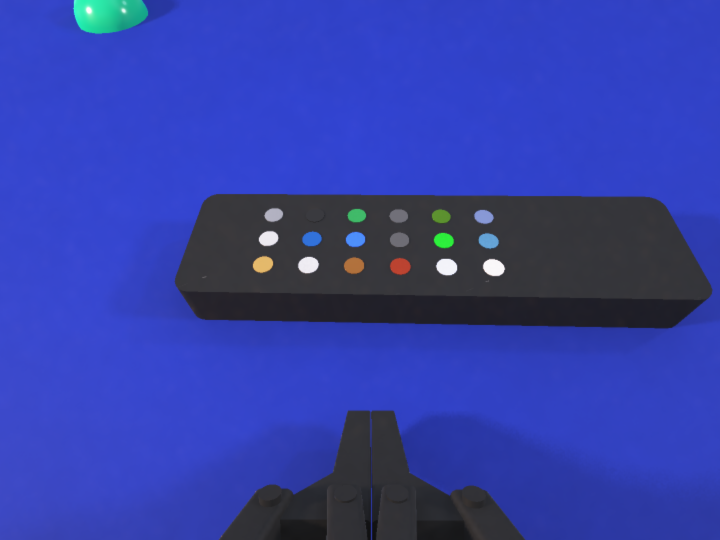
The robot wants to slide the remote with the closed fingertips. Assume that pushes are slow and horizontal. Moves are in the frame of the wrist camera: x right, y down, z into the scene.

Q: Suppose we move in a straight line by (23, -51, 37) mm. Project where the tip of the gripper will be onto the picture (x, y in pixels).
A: (430, 261)

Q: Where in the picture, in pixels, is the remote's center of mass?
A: (429, 256)

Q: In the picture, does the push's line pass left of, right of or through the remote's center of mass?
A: Through it

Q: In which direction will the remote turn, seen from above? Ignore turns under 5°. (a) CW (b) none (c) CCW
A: b
